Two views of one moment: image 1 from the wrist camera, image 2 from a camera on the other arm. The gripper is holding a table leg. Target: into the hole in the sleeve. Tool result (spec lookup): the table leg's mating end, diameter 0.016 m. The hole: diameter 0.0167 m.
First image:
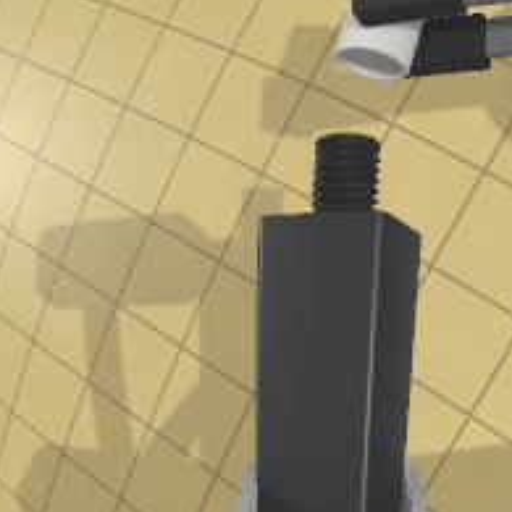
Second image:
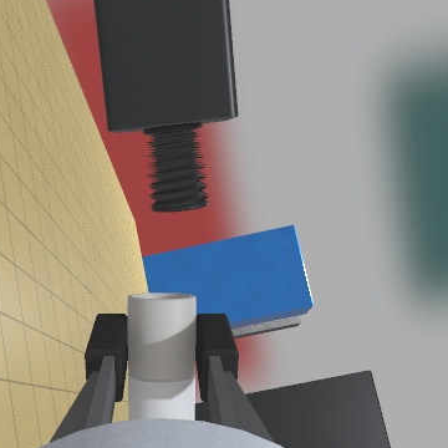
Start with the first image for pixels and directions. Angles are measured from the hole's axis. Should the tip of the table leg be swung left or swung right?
It should be swung right.

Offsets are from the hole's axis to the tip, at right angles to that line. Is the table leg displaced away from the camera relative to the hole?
No

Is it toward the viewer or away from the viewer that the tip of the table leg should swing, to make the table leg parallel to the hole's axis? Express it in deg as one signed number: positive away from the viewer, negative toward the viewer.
1
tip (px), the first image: (348,141)
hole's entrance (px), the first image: (370,64)
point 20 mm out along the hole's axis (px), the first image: (350,134)
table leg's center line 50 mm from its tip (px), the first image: (337,350)
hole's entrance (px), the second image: (161,295)
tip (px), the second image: (180,208)
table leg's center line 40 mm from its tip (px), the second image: (164,40)
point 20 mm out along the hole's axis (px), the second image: (161,222)
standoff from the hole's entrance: 23.7 mm
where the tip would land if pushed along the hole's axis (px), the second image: (179,296)
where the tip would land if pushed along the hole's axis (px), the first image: (373,56)

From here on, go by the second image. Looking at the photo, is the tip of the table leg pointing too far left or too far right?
It's pointing too far right.

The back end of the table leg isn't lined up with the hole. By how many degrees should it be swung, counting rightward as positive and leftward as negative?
+6°
